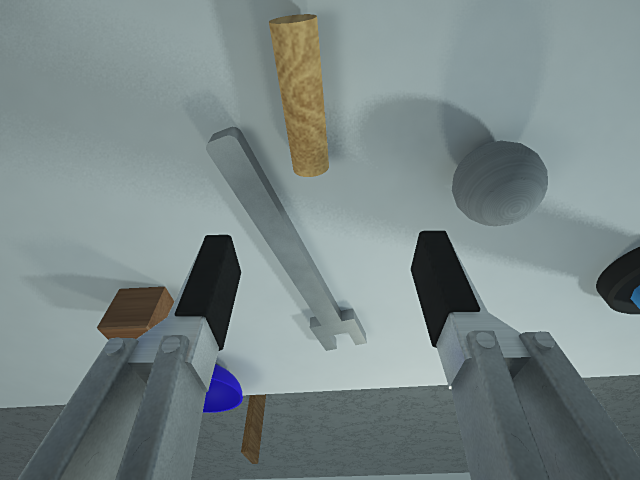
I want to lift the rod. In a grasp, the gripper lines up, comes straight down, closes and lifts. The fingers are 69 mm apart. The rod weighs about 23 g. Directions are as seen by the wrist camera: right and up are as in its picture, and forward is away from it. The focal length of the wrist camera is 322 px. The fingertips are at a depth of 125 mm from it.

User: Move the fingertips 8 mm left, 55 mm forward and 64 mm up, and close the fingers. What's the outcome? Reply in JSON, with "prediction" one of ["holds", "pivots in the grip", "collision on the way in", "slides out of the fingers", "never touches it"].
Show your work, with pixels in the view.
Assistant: Open fingertips: (247, 137) and (370, 134)
Their height above the table: 32 mm
Way in: clear.
Between the pads: nothing. They close 7 mm short of it.
Answer: {"prediction": "never touches it"}

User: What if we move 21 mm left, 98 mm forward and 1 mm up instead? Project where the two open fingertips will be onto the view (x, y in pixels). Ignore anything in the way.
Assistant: (243, 247) and (343, 245)

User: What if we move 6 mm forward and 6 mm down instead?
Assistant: (240, 269) and (410, 266)

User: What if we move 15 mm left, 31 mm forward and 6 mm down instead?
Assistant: (223, 264) and (365, 261)

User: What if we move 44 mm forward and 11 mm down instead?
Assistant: (258, 270) and (389, 268)

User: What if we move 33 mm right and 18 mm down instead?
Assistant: (320, 301) and (498, 298)

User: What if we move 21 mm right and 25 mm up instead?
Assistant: (291, 191) and (469, 187)

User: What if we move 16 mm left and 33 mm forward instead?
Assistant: (223, 251) and (362, 249)

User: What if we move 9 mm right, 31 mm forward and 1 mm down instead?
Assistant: (270, 254) and (413, 252)
